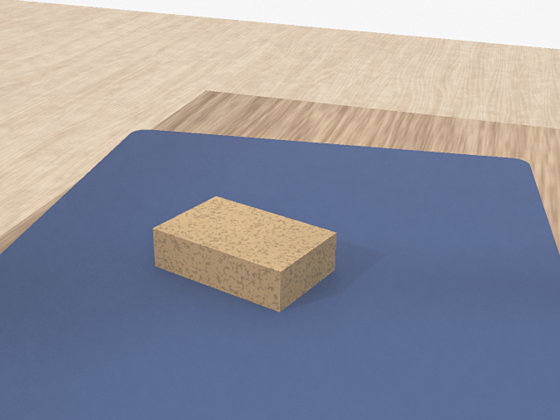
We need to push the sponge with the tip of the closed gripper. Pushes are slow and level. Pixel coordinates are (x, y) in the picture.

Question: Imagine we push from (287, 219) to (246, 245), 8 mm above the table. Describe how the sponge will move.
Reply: It slides, and turns counterclockwise by about 10° (seen from above).
